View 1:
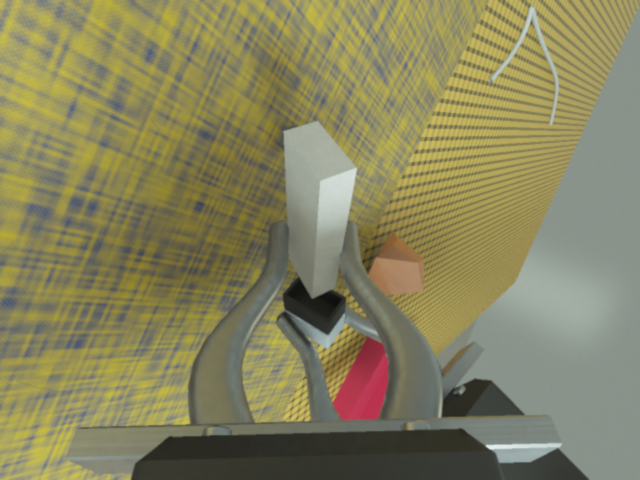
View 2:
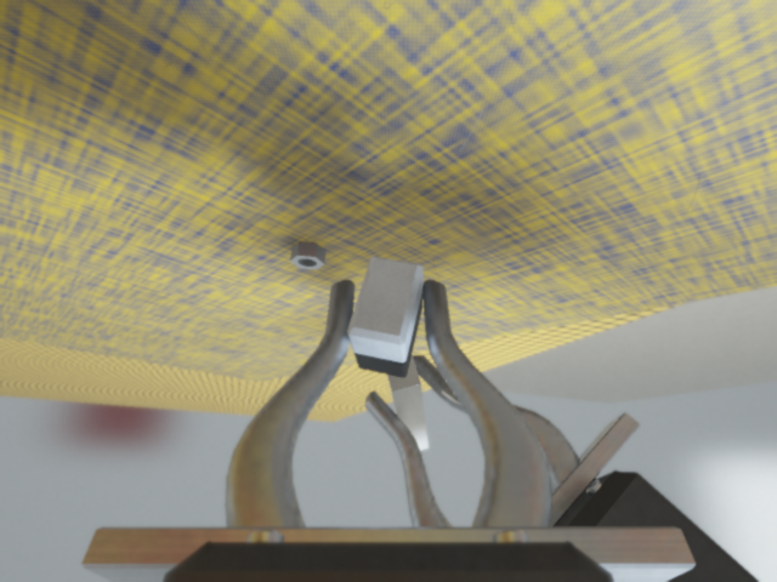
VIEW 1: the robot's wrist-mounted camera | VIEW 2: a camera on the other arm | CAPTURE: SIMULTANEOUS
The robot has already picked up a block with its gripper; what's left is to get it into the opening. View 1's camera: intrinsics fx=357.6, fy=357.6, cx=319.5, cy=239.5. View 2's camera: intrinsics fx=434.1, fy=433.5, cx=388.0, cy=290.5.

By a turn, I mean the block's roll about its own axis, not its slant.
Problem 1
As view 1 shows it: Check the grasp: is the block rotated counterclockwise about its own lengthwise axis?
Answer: Yes
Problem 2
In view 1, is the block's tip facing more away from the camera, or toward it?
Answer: Away
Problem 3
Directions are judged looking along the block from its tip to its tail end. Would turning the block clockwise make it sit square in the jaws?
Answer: No
